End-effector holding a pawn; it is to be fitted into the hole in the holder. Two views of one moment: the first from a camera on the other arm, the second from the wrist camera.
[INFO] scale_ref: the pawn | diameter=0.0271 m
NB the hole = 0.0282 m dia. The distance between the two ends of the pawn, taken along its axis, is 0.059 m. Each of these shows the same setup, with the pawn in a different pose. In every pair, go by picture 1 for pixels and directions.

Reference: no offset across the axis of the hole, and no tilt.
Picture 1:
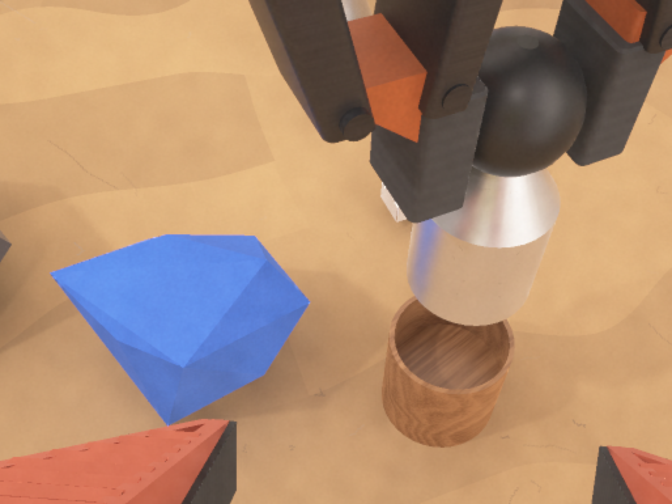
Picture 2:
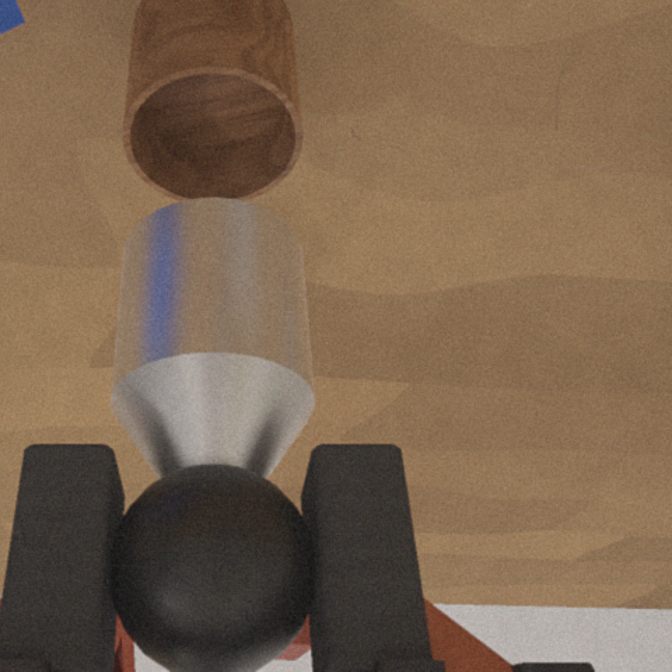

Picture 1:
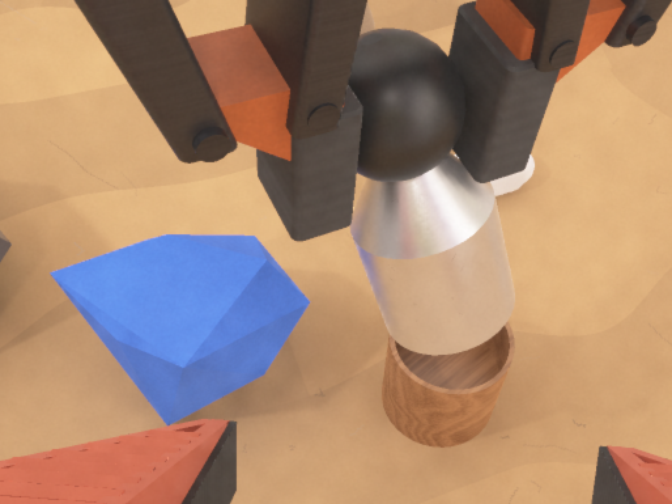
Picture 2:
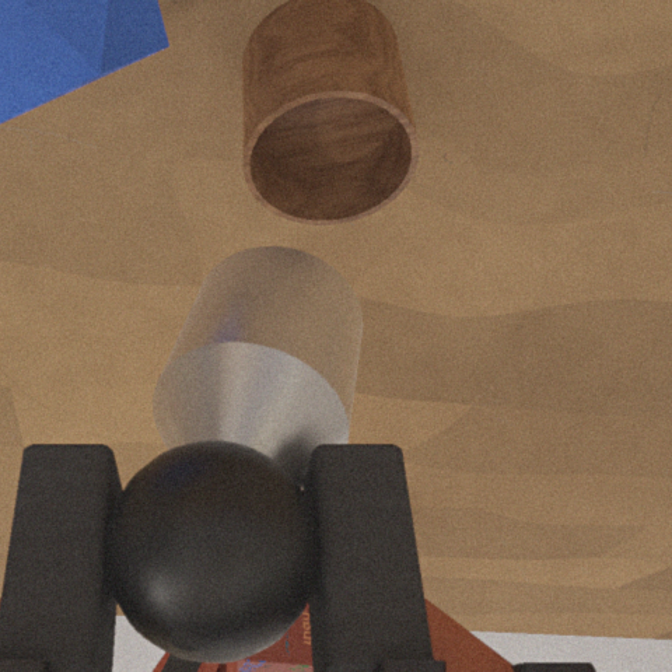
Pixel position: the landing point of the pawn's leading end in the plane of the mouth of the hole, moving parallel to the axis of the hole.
x=432, y=376
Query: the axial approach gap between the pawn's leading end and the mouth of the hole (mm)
28.6

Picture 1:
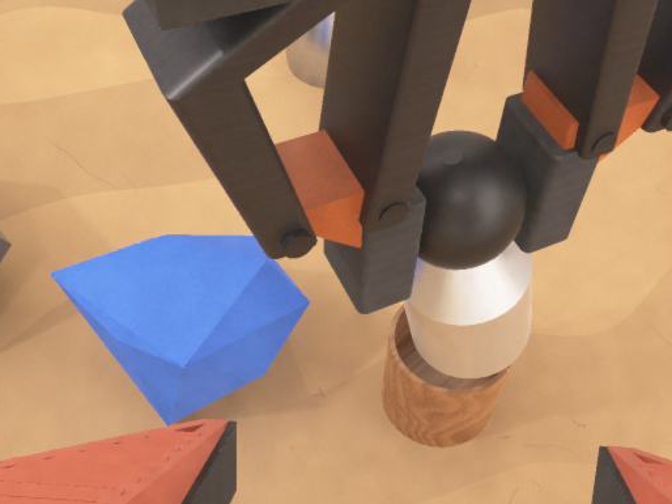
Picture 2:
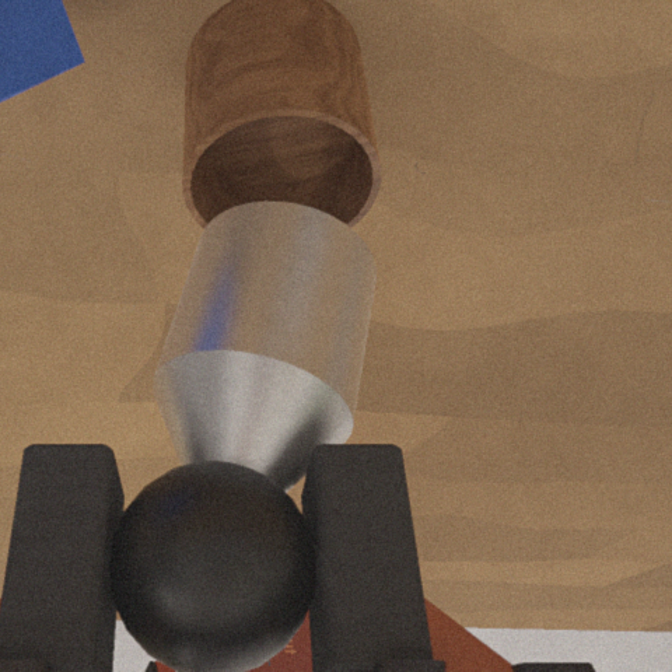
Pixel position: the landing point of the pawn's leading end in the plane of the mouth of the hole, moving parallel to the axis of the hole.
x=462, y=351
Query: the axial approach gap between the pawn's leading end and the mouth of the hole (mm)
11.6

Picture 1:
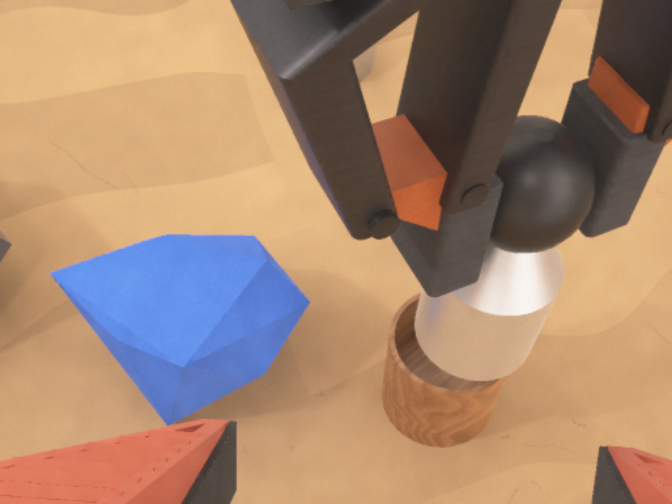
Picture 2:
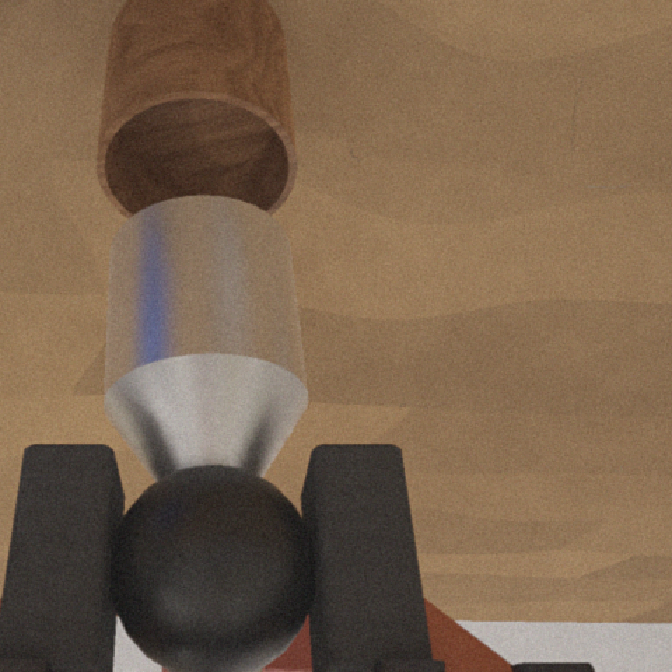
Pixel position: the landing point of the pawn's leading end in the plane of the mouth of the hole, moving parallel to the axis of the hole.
x=465, y=356
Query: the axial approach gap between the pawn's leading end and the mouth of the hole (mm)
11.5

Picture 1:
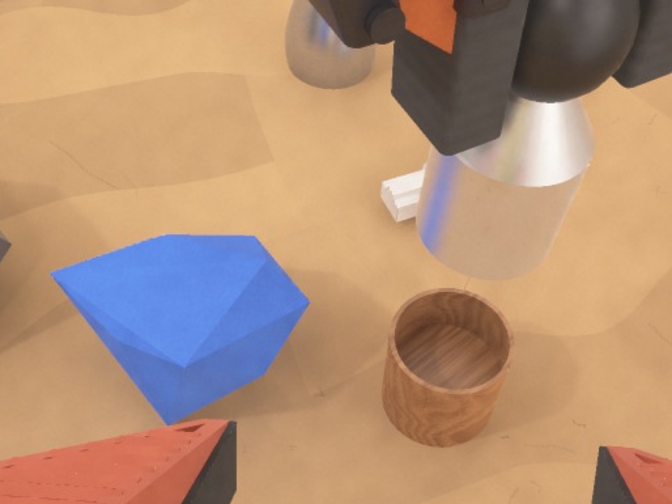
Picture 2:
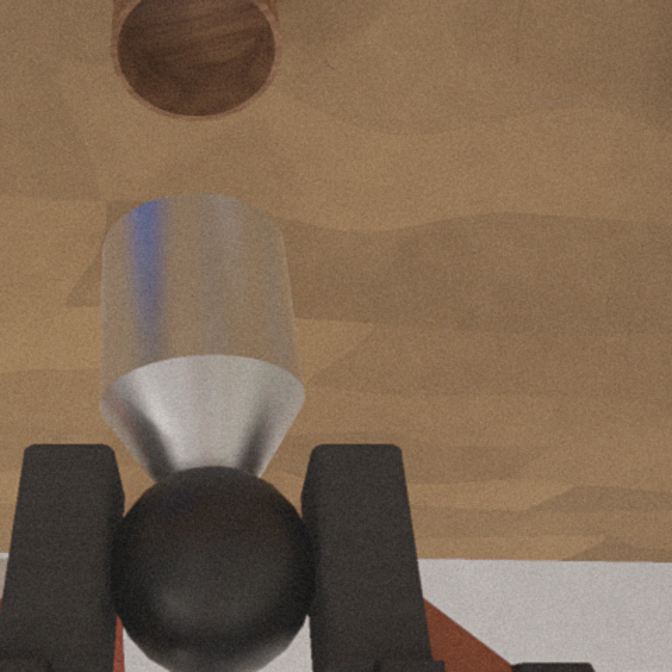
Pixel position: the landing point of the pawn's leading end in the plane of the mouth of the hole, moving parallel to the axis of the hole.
x=452, y=345
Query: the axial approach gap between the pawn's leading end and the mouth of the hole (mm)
43.7

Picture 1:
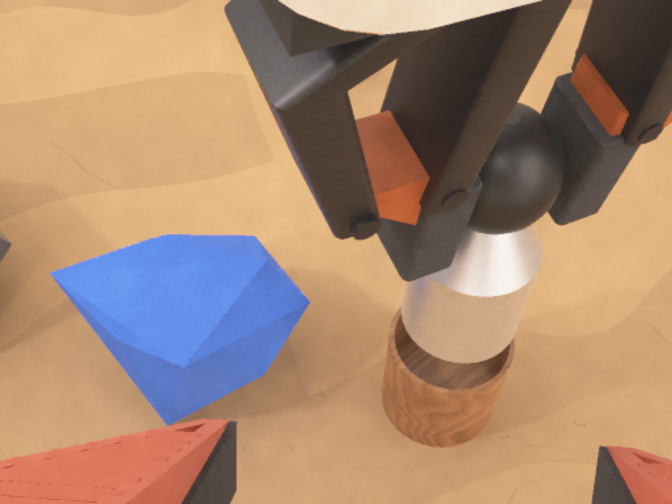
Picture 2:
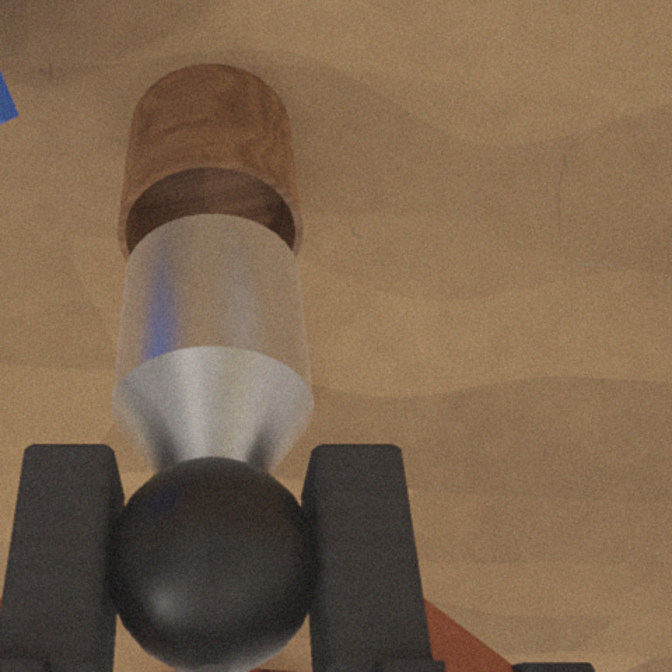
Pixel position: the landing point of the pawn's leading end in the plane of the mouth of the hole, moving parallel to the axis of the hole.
x=453, y=337
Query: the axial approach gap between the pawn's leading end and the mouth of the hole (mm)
10.1
